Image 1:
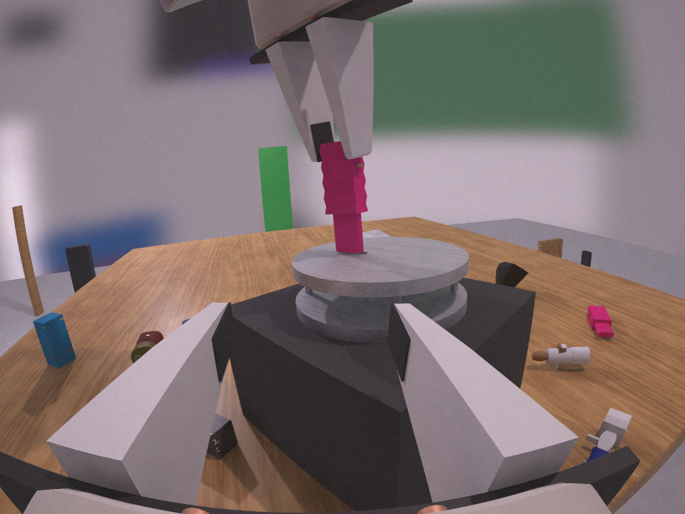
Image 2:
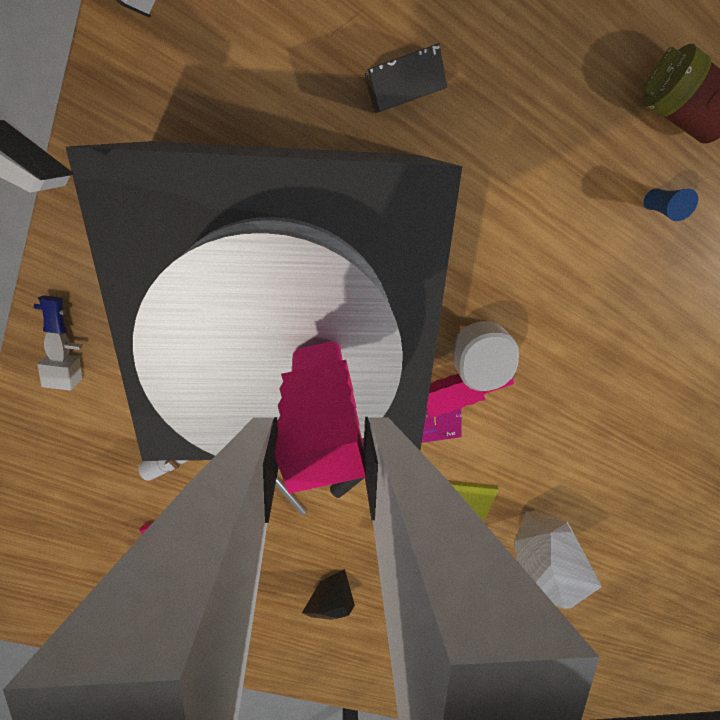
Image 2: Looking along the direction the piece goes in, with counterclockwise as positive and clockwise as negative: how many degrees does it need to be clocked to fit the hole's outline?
-13°
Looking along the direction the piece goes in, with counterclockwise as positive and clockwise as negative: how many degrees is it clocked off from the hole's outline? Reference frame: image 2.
13°
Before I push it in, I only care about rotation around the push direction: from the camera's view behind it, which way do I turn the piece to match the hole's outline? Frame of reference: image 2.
Clockwise
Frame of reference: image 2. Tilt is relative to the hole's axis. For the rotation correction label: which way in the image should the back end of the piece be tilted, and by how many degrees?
Left, 2°
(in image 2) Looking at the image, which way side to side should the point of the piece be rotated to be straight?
Right
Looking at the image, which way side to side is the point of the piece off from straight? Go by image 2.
Left
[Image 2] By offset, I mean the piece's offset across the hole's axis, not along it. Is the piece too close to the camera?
Yes.
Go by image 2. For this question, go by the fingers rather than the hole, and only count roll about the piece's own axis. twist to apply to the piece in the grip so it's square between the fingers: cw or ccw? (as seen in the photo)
cw
